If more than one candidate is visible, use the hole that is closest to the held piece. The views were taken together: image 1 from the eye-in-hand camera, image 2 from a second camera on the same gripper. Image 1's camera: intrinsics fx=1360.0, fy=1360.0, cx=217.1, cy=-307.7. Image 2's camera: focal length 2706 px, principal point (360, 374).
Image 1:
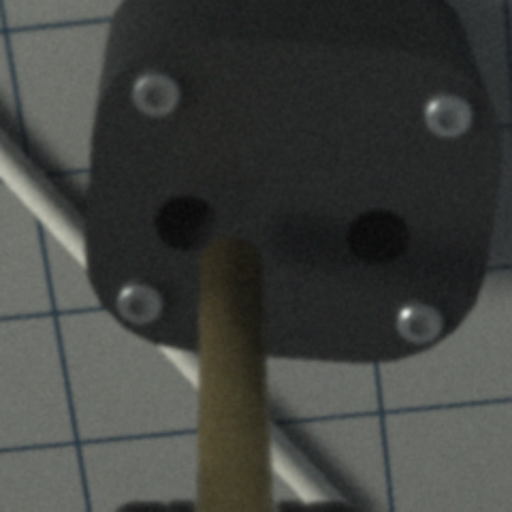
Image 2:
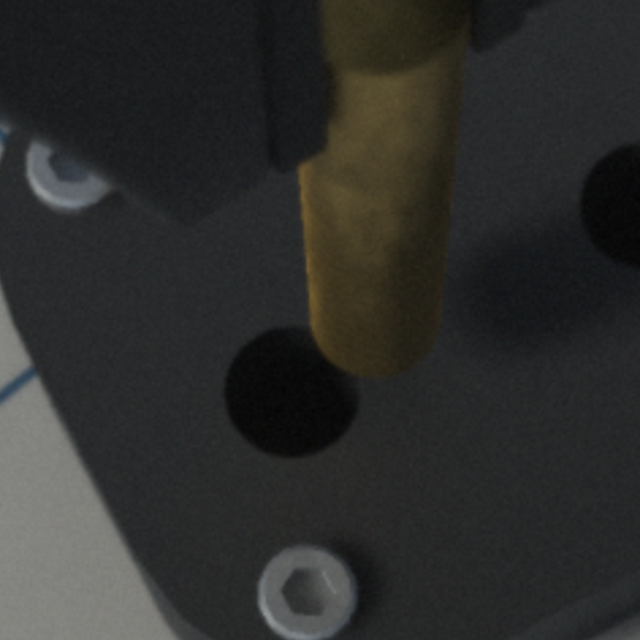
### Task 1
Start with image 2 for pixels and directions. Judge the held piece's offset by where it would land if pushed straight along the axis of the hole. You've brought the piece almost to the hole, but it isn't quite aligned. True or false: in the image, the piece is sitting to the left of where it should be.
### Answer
False

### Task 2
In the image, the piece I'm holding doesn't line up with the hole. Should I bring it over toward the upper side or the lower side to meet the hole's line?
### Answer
lower
